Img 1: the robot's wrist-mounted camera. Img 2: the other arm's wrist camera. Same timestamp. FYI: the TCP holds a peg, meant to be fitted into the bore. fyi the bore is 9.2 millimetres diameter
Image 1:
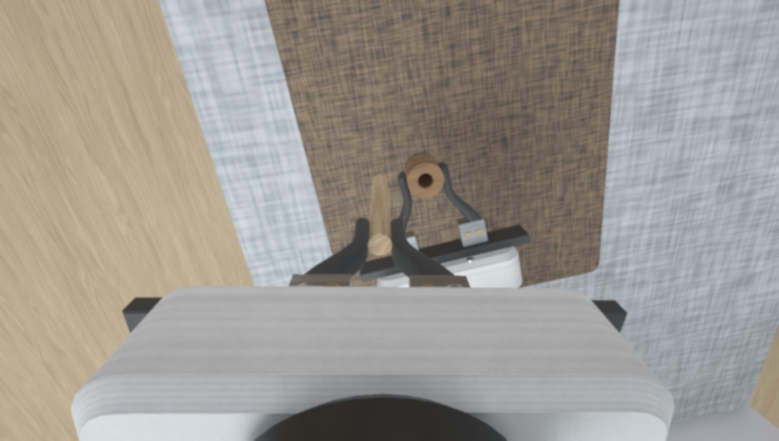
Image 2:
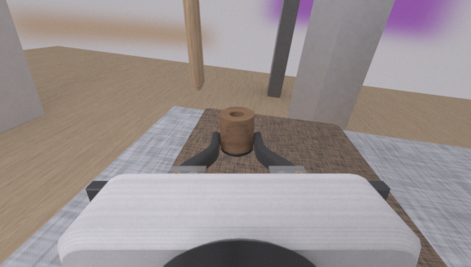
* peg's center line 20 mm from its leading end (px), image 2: (195, 57)
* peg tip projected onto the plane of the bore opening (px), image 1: (380, 172)
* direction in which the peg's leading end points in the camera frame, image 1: [-0.02, -0.42, 0.91]
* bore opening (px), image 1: (425, 180)
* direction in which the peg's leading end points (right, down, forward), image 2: [0.00, 0.88, 0.48]
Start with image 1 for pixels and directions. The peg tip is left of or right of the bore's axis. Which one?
left
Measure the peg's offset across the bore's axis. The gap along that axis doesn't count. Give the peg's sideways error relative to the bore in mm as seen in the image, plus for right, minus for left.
-25.8 mm
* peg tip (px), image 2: (198, 89)
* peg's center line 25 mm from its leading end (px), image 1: (380, 194)
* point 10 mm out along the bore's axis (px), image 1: (427, 186)
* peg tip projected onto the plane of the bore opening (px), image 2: (200, 106)
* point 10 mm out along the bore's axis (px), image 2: (237, 98)
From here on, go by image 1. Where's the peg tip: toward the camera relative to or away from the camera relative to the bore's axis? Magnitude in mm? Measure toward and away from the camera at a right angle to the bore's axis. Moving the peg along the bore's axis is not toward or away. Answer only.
10.5 mm toward
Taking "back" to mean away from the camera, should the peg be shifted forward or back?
back
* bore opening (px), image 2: (237, 113)
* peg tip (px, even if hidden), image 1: (380, 178)
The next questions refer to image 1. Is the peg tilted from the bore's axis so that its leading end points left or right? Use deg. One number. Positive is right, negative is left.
0
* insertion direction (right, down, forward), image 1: [-0.02, -0.42, 0.91]
